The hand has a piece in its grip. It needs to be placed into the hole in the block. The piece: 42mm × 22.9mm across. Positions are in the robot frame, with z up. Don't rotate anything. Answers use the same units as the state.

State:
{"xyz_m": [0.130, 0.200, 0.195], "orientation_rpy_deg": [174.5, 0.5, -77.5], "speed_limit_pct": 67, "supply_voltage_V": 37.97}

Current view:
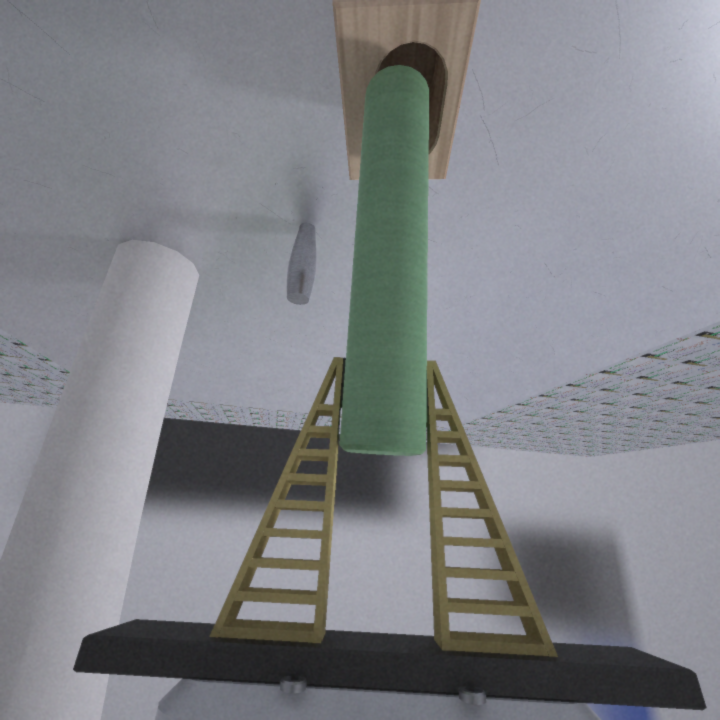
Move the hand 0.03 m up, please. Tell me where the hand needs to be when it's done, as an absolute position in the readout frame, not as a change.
[0.130, 0.200, 0.225]
